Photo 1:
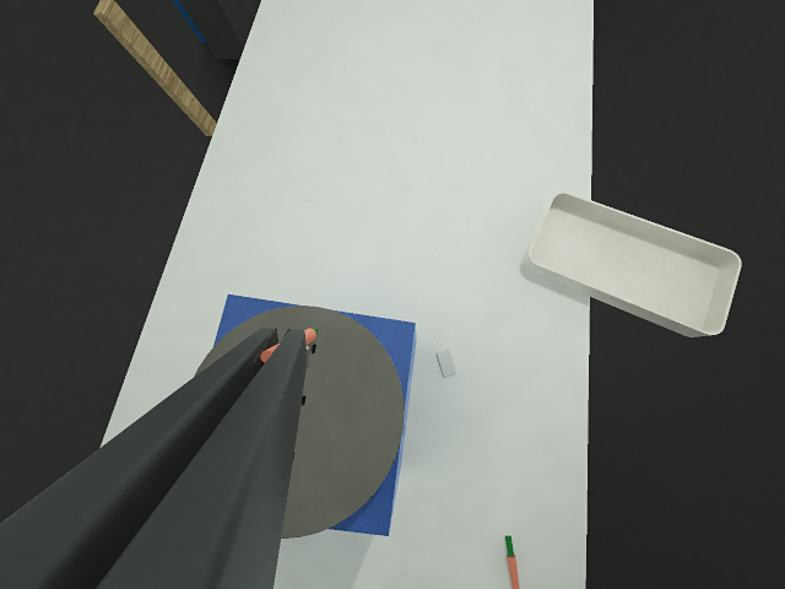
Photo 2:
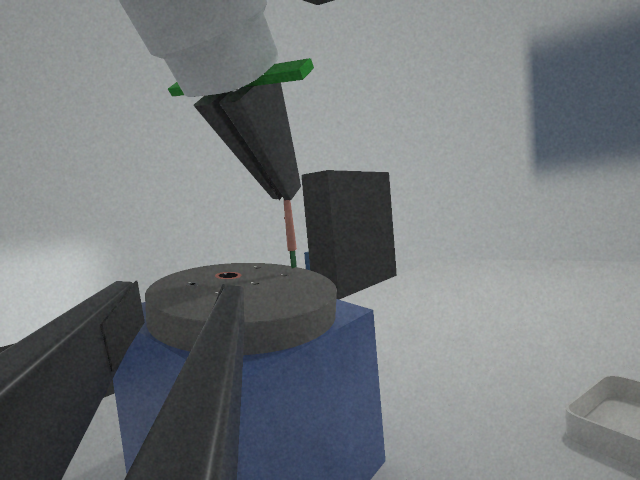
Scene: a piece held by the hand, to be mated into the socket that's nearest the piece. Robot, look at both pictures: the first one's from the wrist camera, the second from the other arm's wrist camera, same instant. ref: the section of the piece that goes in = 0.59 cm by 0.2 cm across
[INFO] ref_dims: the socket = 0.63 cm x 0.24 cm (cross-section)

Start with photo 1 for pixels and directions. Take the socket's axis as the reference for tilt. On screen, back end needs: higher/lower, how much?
Higher, 11°
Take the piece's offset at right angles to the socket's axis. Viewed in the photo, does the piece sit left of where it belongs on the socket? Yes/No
No
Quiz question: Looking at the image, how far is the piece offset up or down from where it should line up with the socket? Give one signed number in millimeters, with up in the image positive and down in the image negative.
+10.0 mm
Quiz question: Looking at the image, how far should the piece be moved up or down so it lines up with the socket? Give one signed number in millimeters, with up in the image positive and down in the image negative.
-10.0 mm
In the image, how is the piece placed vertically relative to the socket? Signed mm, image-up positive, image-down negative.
+10.0 mm
